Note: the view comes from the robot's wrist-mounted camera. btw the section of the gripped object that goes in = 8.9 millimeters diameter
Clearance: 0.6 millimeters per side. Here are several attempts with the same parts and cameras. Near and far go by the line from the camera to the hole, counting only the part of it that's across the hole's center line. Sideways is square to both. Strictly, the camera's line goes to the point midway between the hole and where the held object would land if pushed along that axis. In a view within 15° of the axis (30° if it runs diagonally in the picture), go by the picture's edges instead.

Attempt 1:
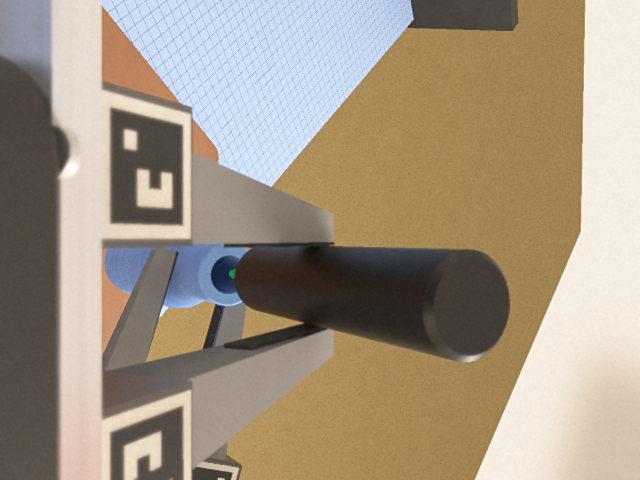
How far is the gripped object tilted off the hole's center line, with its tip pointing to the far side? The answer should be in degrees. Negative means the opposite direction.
0.0
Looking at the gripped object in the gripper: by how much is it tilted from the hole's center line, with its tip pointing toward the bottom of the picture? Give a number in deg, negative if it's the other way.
0.0
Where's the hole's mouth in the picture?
[229, 274]
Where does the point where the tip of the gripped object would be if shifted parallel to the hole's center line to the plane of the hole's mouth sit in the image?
[229, 273]
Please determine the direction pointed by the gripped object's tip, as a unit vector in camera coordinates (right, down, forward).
[-0.48, 0.00, 0.88]

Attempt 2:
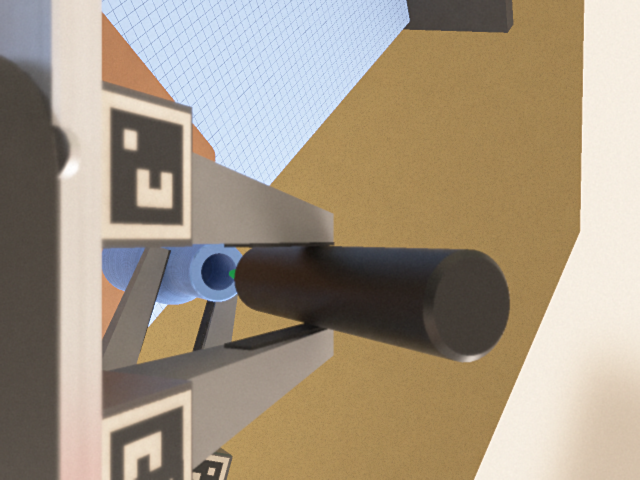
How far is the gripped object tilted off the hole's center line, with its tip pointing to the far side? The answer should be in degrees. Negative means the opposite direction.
0.0
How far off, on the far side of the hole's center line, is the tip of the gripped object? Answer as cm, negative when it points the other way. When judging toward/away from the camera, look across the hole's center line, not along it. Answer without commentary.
0.00
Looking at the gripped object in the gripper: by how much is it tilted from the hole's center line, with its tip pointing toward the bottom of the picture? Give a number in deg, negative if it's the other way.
0.0
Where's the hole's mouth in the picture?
[219, 271]
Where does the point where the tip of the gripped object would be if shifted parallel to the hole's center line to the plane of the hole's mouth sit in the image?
[219, 271]
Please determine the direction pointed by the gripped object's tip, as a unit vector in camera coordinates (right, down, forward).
[-0.48, 0.00, 0.88]

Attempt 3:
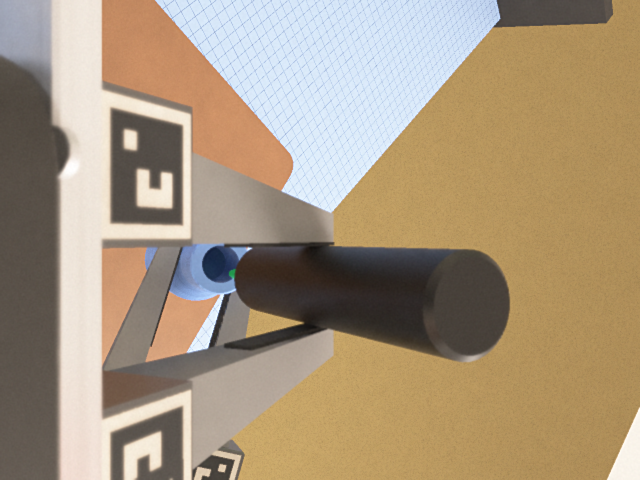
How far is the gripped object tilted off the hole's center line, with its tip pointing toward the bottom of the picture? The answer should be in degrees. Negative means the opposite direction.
-1.0
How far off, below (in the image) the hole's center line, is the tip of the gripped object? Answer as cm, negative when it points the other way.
0.23
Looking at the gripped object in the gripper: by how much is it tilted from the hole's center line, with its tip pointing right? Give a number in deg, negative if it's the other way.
-9.7
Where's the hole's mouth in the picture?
[220, 264]
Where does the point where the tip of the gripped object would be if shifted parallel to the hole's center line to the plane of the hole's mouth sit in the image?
[226, 272]
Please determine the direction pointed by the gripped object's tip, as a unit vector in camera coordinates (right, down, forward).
[-0.48, 0.00, 0.88]

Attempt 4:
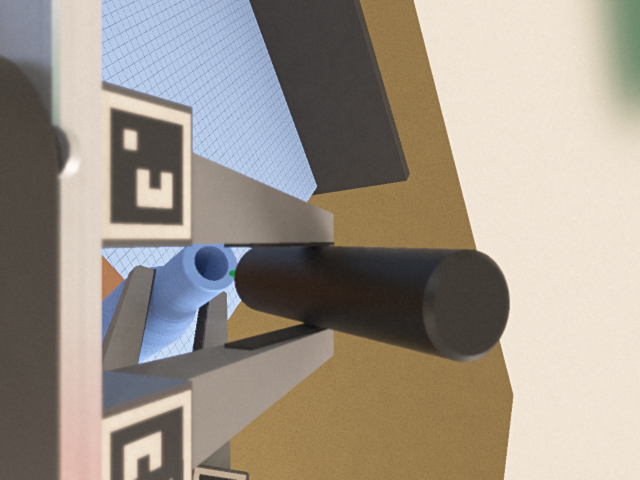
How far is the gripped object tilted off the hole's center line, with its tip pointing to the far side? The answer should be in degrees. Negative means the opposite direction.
17.2
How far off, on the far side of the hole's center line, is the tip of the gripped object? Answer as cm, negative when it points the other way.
-0.36
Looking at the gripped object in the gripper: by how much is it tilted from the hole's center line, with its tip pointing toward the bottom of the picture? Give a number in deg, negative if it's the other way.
-13.7
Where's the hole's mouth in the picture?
[211, 263]
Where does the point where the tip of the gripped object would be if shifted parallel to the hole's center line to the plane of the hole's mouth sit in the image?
[214, 285]
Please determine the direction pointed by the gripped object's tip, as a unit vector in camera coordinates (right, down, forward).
[-0.48, 0.00, 0.88]
